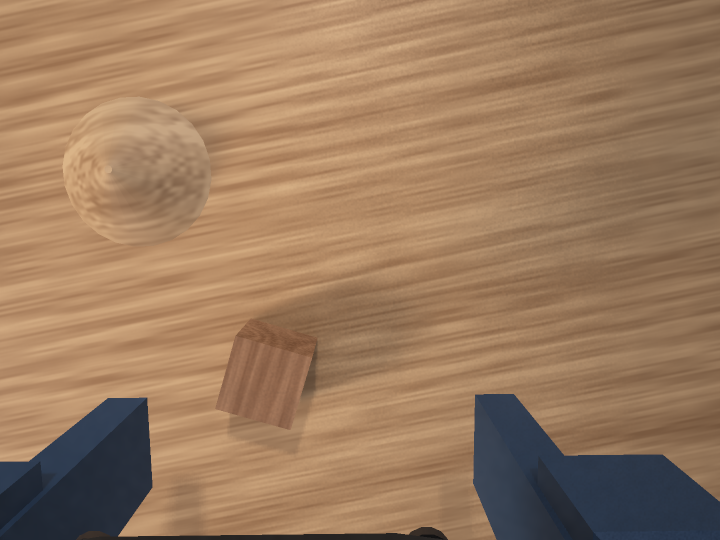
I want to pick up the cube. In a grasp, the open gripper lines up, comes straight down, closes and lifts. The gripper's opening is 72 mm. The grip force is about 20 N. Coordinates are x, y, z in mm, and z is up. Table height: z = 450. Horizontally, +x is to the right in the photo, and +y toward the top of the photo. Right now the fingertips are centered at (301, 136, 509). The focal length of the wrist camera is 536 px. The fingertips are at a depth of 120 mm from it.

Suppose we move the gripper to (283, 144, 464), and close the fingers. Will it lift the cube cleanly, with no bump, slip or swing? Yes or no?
Yes

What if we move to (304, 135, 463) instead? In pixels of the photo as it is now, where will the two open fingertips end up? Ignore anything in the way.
(217, 375) and (448, 373)

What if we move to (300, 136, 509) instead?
(147, 440) and (467, 436)

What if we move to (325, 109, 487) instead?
(276, 498) and (539, 495)

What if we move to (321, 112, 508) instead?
(242, 535) and (550, 531)

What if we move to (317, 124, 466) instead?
(257, 414) and (490, 411)

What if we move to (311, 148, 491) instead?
(214, 362) and (495, 359)

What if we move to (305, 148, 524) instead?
(138, 415) and (506, 412)
